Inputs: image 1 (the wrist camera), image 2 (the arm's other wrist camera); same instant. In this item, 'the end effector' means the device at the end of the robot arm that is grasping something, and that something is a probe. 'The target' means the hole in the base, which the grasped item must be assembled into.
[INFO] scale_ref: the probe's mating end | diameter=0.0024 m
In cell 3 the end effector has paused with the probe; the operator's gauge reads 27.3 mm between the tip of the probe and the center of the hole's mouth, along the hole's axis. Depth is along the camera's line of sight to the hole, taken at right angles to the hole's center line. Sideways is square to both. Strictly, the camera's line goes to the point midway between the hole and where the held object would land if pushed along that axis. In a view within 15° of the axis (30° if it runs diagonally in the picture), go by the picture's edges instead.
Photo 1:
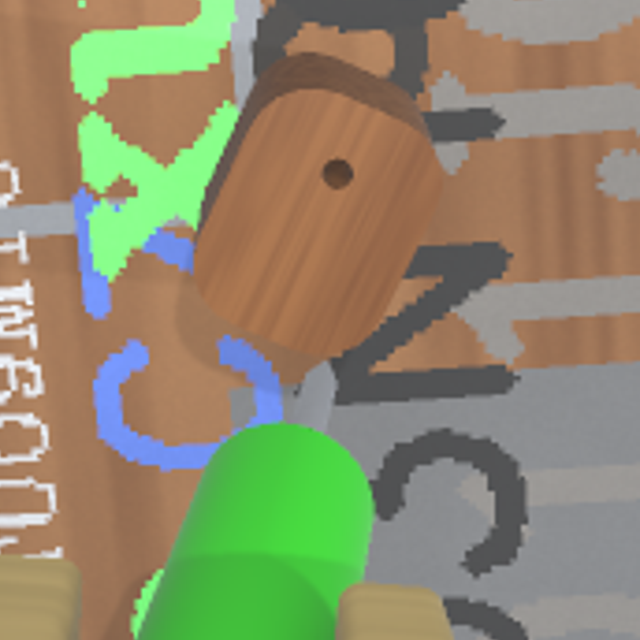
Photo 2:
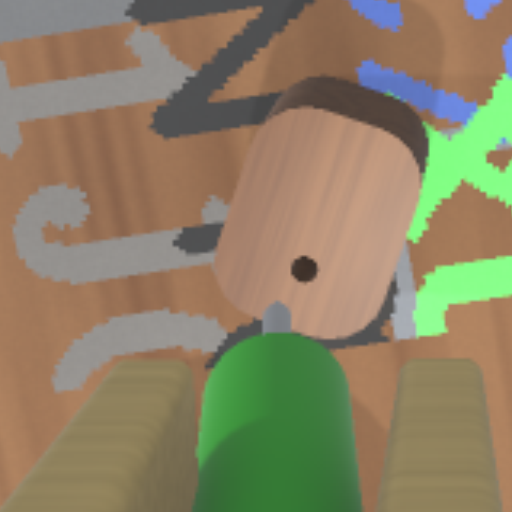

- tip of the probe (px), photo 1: x=326, y=363
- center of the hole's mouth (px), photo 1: x=337, y=174
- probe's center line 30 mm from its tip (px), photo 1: x=265, y=575
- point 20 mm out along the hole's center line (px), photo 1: x=347, y=248
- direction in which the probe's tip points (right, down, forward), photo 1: [0.18, -0.20, 0.96]
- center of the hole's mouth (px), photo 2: x=304, y=269
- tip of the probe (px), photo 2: x=277, y=302
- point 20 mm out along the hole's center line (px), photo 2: x=276, y=341
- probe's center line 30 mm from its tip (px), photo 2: x=276, y=449
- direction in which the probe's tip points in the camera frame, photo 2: [-0.13, -0.16, 0.98]
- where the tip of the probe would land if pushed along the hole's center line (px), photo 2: x=315, y=209
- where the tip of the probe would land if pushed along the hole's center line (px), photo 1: x=316, y=241
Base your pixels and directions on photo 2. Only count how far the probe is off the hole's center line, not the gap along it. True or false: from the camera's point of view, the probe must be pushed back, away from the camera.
True
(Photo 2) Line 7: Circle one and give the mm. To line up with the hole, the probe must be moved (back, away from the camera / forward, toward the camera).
Back, away from the camera, 6.6 mm
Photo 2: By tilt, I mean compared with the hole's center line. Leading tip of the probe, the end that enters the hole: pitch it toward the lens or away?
Toward the lens
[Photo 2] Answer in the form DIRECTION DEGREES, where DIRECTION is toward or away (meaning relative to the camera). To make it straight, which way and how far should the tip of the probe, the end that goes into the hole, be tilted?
toward 4
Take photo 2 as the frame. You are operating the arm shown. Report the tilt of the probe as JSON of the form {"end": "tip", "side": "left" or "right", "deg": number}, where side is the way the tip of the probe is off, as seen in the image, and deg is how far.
{"end": "tip", "side": "left", "deg": 8}
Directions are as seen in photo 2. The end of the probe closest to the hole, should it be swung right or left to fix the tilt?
It should be swung right.
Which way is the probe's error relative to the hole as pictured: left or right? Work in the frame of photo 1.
Left
